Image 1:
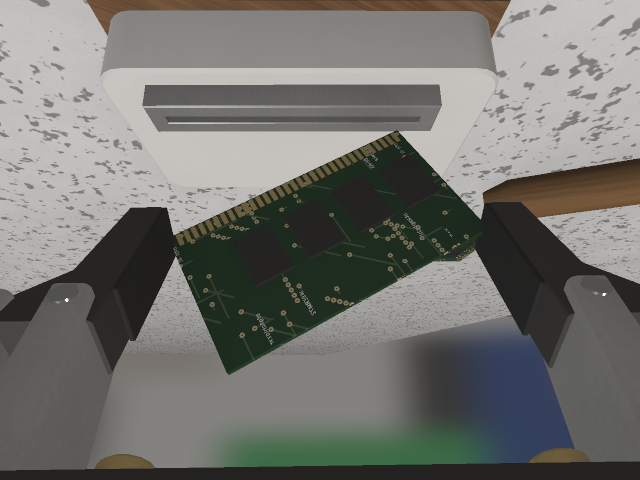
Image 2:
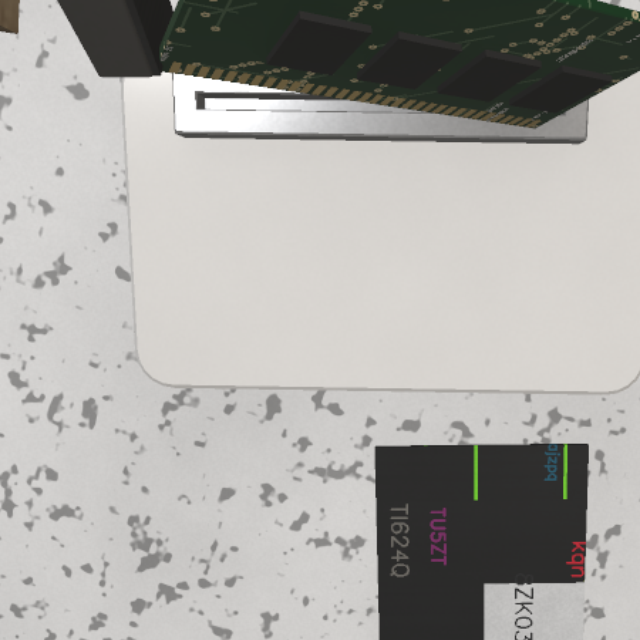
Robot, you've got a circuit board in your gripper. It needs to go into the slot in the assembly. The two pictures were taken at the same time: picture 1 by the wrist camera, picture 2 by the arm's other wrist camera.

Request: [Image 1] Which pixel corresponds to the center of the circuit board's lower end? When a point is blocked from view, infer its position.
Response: (289, 182)
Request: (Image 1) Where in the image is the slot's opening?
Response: (293, 120)
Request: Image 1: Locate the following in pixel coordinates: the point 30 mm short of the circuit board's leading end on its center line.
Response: (347, 267)
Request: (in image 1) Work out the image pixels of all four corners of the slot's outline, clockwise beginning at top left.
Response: (165, 117), (420, 116), (418, 122), (169, 123)
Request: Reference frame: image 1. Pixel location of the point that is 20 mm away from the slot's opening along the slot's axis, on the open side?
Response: (293, 185)
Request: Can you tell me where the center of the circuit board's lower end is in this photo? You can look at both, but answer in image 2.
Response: (369, 99)
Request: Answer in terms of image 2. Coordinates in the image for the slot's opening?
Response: (380, 103)
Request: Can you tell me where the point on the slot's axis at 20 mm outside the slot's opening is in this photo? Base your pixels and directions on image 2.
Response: (374, 82)
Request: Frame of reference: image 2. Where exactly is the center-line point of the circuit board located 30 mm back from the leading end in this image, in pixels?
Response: (465, 13)
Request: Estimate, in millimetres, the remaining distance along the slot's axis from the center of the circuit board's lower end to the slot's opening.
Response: 17.8 mm
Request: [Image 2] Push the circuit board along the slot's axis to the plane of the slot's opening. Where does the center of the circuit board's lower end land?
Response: (375, 115)
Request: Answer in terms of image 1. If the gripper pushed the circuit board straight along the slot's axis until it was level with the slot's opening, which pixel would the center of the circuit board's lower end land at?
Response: (290, 124)
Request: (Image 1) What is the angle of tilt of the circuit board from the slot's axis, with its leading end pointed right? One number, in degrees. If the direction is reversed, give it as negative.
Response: -28
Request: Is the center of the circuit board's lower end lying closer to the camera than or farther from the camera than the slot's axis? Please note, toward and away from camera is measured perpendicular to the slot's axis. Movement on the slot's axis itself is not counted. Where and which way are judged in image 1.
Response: farther
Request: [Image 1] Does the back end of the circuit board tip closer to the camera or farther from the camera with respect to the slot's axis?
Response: closer
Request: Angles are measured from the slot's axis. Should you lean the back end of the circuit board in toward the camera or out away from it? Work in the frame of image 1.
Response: away
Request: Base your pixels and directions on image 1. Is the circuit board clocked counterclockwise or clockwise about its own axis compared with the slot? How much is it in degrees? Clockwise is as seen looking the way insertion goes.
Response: counterclockwise, 1°
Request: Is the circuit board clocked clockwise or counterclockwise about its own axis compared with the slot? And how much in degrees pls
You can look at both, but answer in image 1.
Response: counterclockwise, 1°
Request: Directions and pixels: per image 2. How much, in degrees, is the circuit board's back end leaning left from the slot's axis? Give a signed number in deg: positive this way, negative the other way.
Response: -29
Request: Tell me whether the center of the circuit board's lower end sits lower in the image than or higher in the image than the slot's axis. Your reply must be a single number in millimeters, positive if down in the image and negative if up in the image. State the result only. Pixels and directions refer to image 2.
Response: 2.2
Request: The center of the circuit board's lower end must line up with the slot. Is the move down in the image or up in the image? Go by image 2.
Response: up
